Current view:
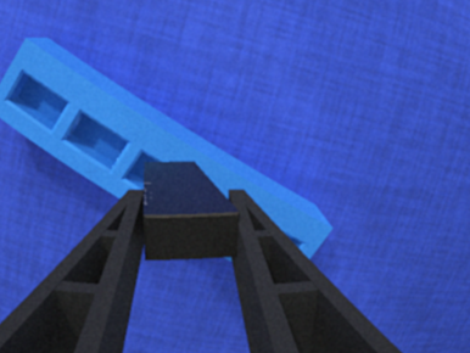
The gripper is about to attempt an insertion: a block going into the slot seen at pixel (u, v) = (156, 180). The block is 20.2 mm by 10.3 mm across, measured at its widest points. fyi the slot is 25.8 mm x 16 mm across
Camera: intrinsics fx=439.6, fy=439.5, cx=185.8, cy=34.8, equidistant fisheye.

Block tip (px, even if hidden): (169, 173)
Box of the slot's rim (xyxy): [124, 152, 189, 207]
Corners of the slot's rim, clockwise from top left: (142, 152), (189, 181), (171, 207), (124, 179)
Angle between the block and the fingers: 10.4 deg
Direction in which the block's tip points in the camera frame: [-0.09, 0.15, 0.98]
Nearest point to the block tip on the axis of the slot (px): (152, 200)
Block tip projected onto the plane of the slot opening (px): (171, 156)

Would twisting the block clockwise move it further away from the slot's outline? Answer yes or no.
No

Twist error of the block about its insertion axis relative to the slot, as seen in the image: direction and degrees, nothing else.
counterclockwise 32.7°

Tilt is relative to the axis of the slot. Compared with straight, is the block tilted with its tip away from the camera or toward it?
It's tilted with its tip away from the camera.

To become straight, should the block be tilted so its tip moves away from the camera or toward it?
It should be tilted so its tip moves toward the camera.

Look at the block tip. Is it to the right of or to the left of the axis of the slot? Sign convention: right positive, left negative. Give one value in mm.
4.9

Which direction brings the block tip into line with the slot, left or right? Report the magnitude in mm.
Left, 4.9 mm

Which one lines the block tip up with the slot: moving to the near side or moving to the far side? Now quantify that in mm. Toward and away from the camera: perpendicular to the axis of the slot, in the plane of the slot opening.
Far side, 12.7 mm

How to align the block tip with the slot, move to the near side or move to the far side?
Far side

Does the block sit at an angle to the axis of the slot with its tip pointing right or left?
Left
